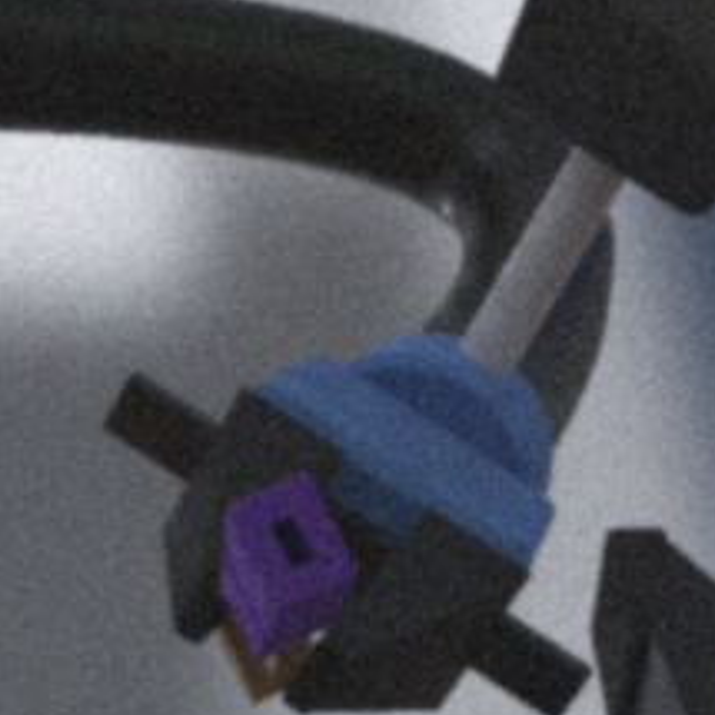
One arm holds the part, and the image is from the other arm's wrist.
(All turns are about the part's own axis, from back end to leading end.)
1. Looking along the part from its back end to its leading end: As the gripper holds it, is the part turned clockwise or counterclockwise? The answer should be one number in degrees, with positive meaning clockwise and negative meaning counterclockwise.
-30

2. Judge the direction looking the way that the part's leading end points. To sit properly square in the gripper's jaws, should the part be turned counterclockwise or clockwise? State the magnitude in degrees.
30 degrees clockwise

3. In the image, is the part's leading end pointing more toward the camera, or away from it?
toward

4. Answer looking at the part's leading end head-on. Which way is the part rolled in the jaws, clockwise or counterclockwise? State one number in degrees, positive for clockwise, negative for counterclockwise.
30

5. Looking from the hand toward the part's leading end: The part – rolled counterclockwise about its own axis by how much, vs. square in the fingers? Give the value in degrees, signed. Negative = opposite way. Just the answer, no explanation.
30
